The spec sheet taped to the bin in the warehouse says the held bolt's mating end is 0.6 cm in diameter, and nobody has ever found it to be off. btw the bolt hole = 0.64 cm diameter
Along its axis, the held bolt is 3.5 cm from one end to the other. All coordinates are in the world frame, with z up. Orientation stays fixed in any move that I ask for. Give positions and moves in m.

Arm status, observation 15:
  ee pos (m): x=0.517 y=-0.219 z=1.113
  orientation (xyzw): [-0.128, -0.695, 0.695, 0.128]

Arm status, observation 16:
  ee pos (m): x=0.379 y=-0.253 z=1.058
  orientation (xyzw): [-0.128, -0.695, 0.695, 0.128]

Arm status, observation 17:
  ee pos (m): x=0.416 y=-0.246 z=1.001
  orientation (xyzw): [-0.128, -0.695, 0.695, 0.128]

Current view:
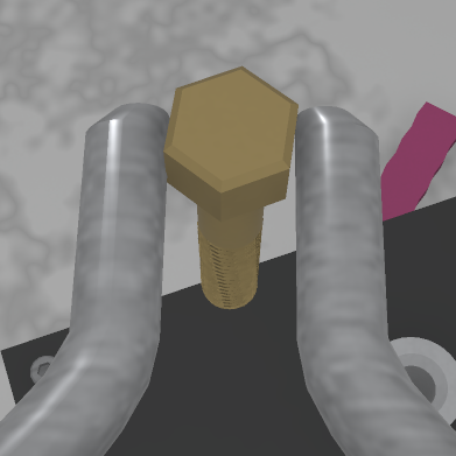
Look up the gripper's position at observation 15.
x=0.517 y=-0.219 z=1.113
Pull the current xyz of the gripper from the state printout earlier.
x=0.416 y=-0.246 z=1.001
